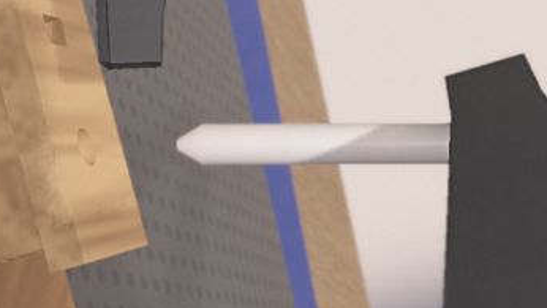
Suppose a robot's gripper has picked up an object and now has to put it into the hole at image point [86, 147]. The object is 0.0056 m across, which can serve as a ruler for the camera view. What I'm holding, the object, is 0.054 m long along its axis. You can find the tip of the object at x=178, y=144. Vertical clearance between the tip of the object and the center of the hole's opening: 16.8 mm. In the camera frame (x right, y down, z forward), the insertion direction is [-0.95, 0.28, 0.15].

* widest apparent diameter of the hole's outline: 39 px
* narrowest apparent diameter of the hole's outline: 15 px
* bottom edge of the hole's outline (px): x=92, y=166
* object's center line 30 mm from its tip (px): x=398, y=143
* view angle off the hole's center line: 68°
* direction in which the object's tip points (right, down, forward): [-1.00, 0.00, 0.02]
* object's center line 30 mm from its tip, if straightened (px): x=389, y=82
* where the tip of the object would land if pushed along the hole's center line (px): x=65, y=177

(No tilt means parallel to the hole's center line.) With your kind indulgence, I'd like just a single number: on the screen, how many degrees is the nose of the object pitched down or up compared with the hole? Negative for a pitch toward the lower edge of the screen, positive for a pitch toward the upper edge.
+16°

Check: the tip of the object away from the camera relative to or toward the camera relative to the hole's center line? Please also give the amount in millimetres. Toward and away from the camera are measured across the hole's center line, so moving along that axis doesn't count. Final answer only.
toward, 10.5 mm

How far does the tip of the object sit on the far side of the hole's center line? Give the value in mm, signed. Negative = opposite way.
-10.5

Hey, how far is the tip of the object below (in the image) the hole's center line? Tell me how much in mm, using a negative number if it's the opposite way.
3.3

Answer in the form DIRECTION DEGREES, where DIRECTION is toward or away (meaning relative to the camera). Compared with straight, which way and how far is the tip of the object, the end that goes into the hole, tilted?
toward 7
